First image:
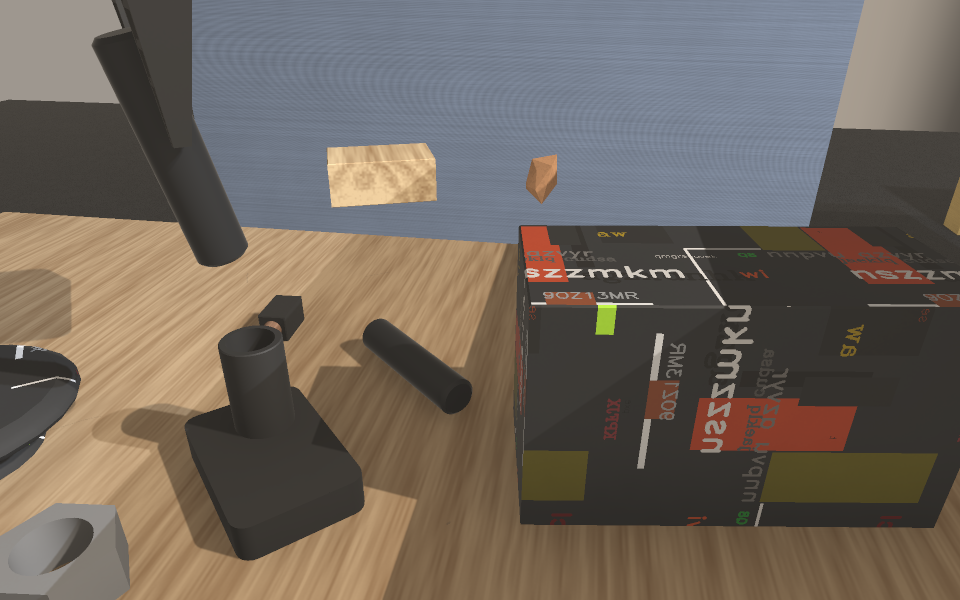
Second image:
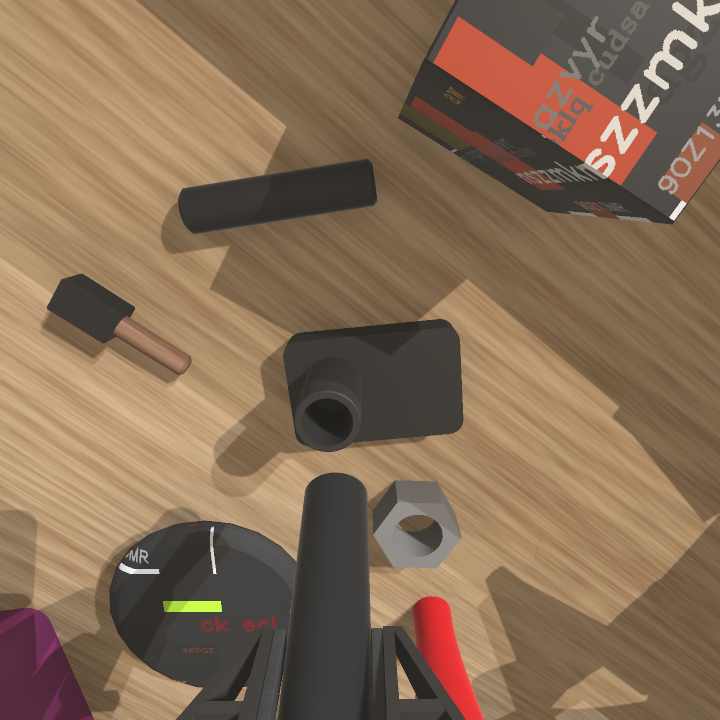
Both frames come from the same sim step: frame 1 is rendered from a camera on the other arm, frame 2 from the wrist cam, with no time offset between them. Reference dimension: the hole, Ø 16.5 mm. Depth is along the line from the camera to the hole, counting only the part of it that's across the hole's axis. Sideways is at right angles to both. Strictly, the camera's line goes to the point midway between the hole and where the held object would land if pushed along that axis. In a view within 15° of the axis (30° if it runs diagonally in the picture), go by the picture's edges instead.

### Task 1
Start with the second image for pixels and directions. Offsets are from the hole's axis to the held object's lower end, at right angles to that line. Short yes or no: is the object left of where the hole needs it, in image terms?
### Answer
No
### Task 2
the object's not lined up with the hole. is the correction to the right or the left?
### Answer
to the left
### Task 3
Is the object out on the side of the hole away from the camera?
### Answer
Yes
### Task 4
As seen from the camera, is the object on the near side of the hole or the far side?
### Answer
far
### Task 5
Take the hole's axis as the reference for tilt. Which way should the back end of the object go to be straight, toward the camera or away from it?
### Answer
Toward the camera, by 12°.
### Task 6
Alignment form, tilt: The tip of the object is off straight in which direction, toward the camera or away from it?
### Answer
The tip is off straight by 12° toward the camera.
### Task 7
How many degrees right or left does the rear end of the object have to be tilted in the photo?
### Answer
2° left.
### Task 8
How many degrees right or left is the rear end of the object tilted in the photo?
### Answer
2° right.
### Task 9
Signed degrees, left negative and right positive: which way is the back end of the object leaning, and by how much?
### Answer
+2°
